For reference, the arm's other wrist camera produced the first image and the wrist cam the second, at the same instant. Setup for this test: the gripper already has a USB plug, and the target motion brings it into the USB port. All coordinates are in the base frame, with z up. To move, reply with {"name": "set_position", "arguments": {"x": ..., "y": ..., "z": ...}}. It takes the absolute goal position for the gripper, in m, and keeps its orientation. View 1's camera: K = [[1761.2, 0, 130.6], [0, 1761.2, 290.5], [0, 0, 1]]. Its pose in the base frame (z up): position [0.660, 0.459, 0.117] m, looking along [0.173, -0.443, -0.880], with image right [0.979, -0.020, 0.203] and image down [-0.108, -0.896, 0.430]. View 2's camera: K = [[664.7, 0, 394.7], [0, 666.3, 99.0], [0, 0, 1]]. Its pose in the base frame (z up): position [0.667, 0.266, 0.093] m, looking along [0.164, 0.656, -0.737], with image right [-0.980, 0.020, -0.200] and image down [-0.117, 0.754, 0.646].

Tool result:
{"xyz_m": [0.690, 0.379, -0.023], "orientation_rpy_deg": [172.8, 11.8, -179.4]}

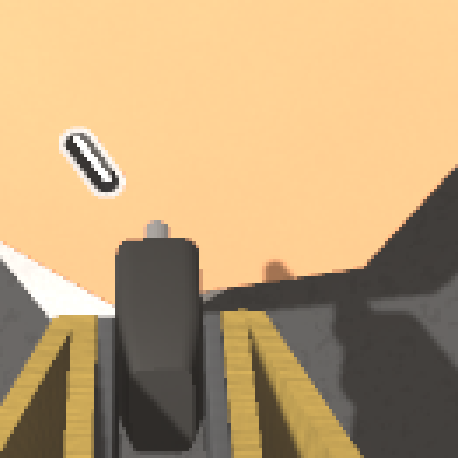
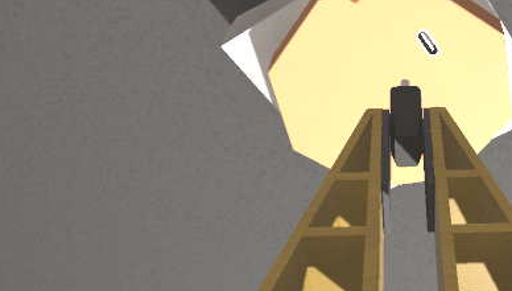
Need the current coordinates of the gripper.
[0.690, 0.379, -0.023]
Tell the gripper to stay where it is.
{"name": "set_position", "arguments": {"x": 0.690, "y": 0.379, "z": -0.023}}
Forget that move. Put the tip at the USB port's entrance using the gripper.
{"name": "set_position", "arguments": {"x": 0.688, "y": 0.380, "z": -0.047}}
